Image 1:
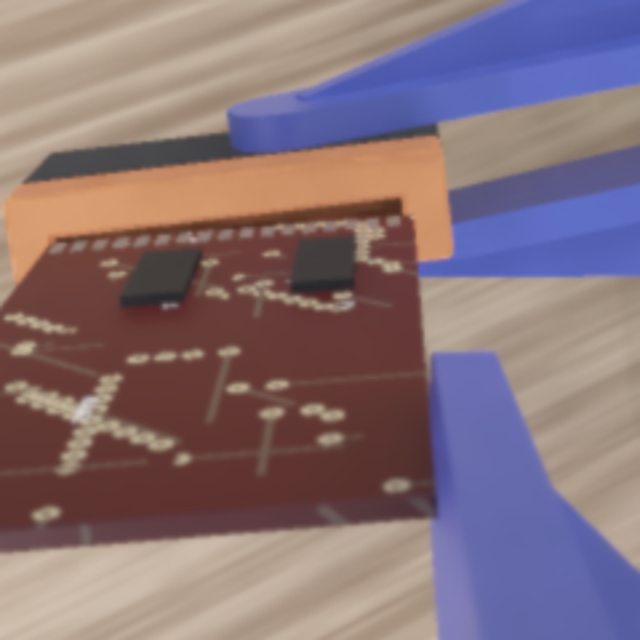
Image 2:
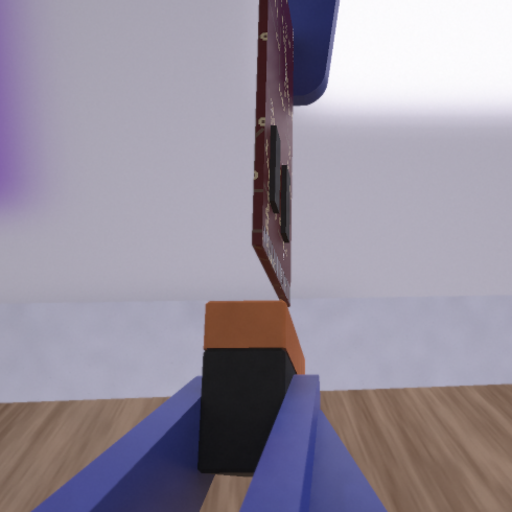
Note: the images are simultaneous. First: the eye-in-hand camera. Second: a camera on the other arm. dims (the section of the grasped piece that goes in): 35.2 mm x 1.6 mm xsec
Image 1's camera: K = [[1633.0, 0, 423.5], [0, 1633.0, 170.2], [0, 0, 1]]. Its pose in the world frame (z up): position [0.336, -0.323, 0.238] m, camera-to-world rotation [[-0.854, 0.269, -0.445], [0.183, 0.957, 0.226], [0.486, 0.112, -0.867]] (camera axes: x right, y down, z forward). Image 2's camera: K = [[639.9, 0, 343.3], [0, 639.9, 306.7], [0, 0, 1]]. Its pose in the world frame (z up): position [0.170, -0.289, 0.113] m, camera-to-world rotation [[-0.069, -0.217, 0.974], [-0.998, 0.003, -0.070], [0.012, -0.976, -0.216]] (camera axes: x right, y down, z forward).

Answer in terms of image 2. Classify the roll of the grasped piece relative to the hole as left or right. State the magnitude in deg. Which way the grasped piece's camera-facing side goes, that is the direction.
left, 2°
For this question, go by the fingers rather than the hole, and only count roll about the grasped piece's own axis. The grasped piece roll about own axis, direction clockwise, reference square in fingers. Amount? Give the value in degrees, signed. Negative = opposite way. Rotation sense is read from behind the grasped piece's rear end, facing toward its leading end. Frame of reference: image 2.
-5
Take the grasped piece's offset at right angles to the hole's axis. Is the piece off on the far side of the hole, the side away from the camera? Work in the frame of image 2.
No
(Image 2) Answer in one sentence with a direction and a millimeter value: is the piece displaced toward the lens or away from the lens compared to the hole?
It is displaced 1.7 mm toward the lens.
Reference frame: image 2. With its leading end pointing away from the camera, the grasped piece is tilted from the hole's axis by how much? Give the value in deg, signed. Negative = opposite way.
0
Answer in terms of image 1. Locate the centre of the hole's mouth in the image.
(229, 229)
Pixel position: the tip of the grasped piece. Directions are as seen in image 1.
(232, 236)
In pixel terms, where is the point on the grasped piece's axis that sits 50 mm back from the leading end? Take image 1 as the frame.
(165, 426)
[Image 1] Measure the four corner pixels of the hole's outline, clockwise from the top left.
(53, 239), (401, 198), (404, 219), (57, 260)
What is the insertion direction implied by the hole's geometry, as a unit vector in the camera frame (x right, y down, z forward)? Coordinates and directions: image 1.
[-0.02, -0.21, 0.98]
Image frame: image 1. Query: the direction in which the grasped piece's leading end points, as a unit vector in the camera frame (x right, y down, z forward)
[-0.02, -0.21, 0.98]
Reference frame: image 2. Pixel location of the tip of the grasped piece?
(273, 281)
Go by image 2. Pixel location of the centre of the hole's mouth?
(264, 335)
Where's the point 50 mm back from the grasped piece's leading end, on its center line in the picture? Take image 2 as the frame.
(278, 43)
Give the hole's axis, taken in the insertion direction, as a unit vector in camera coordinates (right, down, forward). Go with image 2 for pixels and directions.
[0.01, 0.96, -0.27]
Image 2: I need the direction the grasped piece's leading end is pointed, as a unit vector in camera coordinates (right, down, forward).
[0.01, 0.96, -0.27]
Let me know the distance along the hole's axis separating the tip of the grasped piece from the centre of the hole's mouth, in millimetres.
9.6 mm
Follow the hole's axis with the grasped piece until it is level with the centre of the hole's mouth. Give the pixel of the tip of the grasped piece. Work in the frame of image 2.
(272, 333)
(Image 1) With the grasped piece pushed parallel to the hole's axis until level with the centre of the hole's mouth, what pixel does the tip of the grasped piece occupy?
(241, 212)
